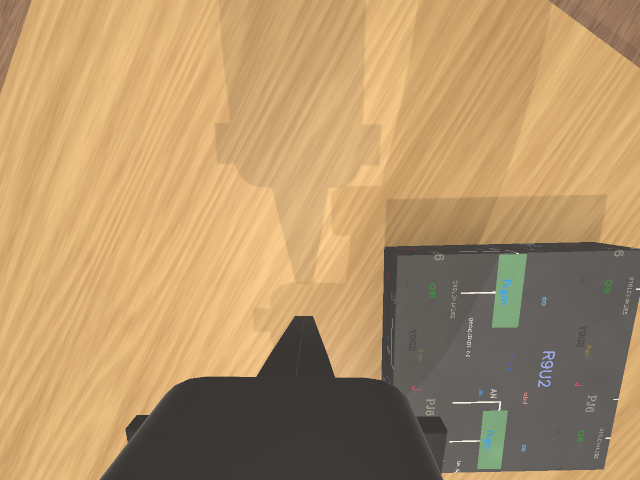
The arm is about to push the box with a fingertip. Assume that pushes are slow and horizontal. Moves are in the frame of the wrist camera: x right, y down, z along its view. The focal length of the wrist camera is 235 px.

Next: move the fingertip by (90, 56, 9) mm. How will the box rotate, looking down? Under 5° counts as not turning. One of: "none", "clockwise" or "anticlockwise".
anticlockwise
